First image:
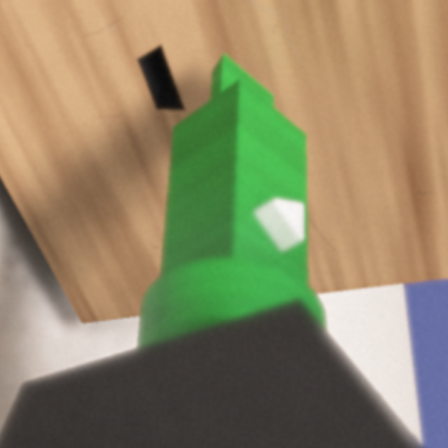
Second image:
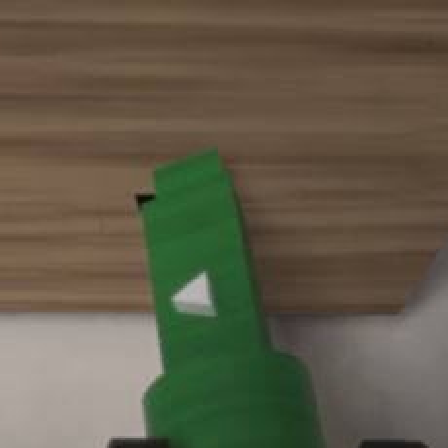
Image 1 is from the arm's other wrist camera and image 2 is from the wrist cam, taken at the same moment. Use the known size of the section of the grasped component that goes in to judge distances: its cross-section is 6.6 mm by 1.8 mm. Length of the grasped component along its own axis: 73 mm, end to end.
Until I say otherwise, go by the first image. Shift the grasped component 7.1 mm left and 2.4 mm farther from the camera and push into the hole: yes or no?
No. Tilt the grasped component's tail end 3° left, pivoting on its tip. Twist it 27° clockwise, as seen from its tail end. Then make that move, and guide it straight in.
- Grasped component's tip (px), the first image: (241, 79)
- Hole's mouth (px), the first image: (160, 81)
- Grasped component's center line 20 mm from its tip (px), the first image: (234, 248)
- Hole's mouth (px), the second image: (169, 202)
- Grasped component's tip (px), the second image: (186, 164)
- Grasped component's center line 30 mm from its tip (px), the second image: (230, 424)
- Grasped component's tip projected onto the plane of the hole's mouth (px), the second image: (185, 149)
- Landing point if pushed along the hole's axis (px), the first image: (242, 65)
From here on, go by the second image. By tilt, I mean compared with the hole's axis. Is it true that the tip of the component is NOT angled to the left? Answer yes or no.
no
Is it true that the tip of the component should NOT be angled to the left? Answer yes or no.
yes
